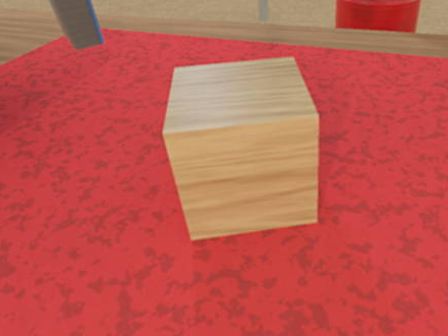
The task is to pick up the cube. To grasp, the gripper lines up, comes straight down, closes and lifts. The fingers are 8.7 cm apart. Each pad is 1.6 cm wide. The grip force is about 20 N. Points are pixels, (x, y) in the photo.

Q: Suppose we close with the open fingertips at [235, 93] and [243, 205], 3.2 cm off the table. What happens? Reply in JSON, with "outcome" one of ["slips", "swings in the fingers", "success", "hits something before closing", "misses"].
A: {"outcome": "success"}
